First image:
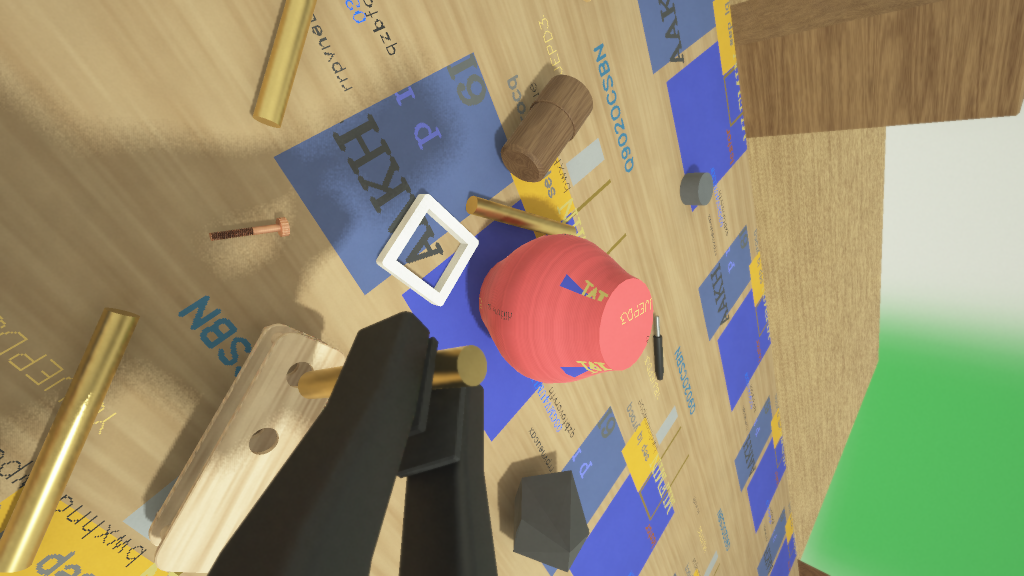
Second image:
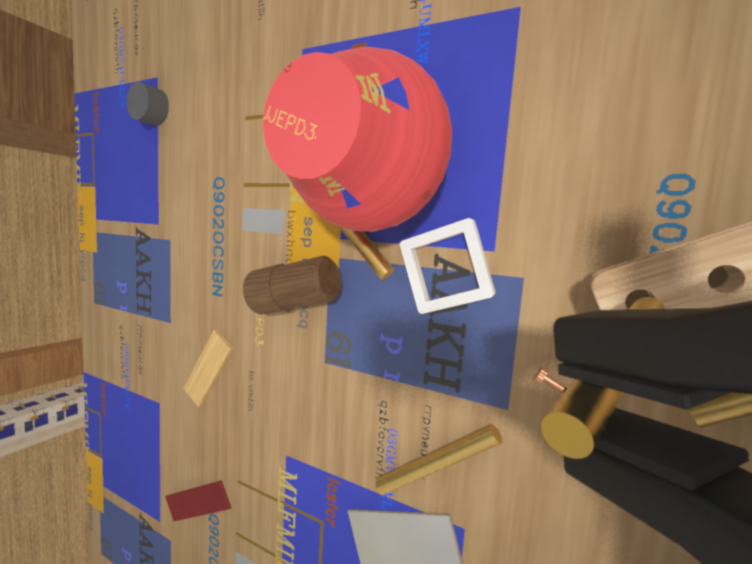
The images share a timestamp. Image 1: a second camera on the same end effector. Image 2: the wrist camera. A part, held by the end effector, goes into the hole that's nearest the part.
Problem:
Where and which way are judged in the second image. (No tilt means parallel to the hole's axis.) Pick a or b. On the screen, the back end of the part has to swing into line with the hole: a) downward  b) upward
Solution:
b
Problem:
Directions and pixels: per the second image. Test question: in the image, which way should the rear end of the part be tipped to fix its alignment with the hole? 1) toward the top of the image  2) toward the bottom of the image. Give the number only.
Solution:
1
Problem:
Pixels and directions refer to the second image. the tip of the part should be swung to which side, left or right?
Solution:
left
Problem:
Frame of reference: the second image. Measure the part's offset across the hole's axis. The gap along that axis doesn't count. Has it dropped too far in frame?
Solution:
Yes
